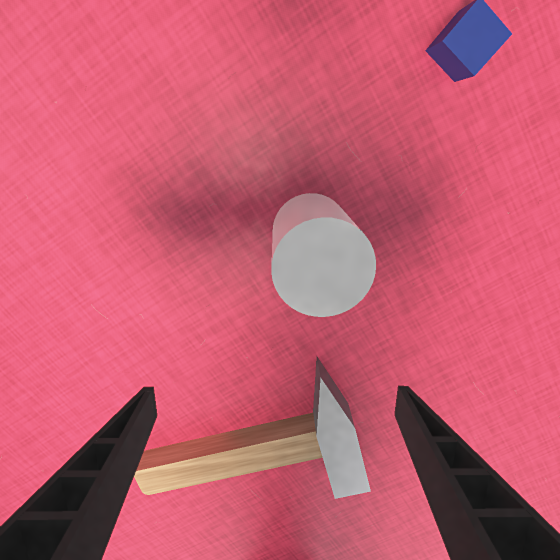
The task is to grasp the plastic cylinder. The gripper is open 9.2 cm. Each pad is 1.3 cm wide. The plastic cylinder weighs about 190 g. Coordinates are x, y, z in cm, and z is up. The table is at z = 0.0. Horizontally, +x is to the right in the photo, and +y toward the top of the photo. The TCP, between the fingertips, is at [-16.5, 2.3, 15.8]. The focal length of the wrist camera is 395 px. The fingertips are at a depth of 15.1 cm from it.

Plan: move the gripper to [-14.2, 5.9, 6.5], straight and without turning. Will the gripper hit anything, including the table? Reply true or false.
false

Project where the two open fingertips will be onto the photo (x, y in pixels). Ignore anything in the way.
[236, 244] and [396, 244]

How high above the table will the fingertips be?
6.5 cm
